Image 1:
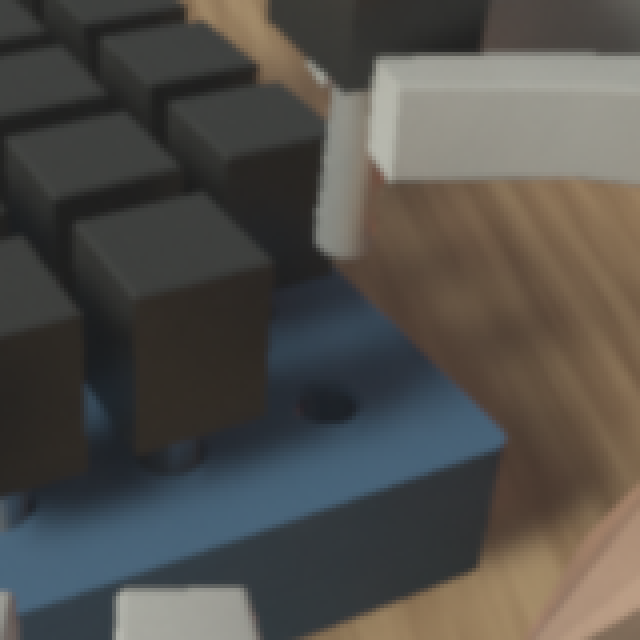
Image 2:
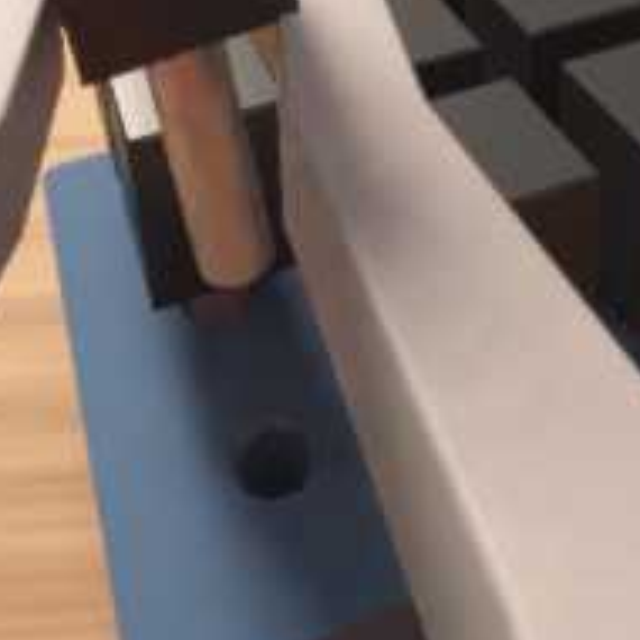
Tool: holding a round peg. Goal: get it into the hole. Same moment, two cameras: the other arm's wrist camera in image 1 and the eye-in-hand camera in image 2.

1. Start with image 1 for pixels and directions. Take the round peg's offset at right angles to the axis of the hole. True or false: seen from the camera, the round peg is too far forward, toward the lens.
True
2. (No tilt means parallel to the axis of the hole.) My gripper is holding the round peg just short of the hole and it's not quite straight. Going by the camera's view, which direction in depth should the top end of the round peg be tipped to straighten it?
Away from the camera
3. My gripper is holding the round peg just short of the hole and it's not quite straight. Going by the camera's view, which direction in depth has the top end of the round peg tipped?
Toward the camera
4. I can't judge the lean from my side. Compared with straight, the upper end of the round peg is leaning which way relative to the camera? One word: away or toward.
toward
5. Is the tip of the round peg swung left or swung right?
It's swung left.
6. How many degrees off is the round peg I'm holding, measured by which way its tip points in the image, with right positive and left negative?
-1.7°
